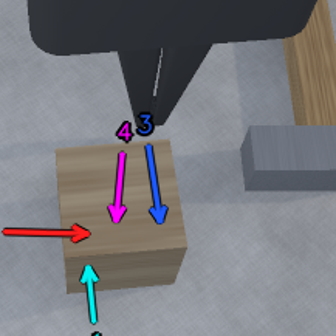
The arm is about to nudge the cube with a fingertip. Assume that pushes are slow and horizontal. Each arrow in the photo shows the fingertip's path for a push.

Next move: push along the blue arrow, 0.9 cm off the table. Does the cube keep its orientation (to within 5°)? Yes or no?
No
